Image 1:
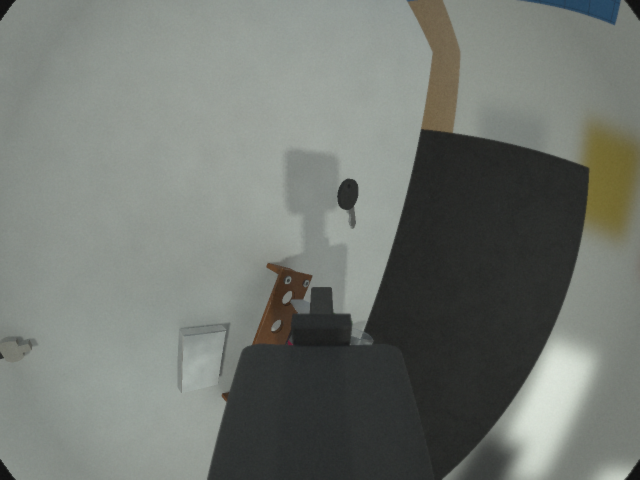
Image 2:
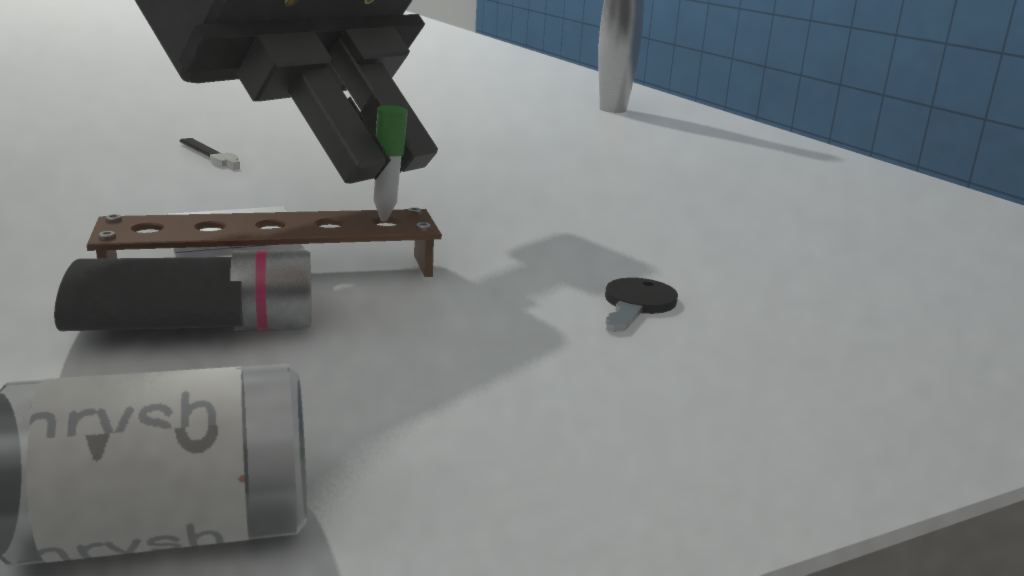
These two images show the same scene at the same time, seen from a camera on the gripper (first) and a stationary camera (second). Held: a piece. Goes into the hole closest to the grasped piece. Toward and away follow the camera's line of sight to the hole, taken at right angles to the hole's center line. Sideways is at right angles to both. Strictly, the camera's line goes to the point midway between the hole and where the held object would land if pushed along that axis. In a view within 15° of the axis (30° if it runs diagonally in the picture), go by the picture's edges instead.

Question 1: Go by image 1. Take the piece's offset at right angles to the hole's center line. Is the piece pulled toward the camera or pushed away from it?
pushed
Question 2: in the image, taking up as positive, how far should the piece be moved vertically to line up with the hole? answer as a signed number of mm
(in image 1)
+0.6 mm
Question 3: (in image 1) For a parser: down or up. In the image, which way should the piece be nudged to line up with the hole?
up
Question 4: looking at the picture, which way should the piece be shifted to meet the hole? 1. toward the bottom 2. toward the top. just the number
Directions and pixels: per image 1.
2
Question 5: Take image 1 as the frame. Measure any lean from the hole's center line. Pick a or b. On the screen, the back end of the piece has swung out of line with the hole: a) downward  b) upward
b
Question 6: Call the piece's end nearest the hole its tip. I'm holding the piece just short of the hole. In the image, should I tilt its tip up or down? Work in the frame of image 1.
Up
